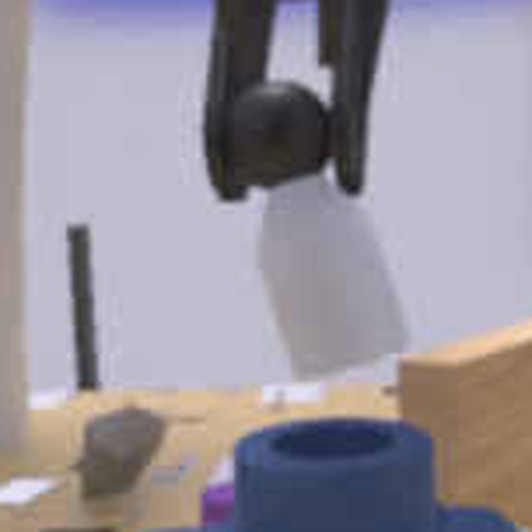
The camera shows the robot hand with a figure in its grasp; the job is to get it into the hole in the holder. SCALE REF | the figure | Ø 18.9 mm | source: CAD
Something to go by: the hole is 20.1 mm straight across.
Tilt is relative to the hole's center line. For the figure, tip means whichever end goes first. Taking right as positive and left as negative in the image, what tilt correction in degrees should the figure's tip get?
-16°

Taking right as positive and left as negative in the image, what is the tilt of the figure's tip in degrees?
16°

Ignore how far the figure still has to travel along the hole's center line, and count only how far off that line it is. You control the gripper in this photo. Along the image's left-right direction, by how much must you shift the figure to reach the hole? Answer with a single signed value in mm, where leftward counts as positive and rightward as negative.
+4 mm

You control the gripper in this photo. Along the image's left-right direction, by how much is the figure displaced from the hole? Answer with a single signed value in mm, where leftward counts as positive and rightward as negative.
-4 mm

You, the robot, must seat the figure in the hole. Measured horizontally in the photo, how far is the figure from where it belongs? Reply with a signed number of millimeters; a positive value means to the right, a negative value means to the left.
+4 mm

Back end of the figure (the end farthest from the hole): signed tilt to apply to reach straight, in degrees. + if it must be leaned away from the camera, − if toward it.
-3°

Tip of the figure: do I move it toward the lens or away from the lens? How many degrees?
Away from the lens, 3°

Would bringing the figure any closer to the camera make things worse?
Yes
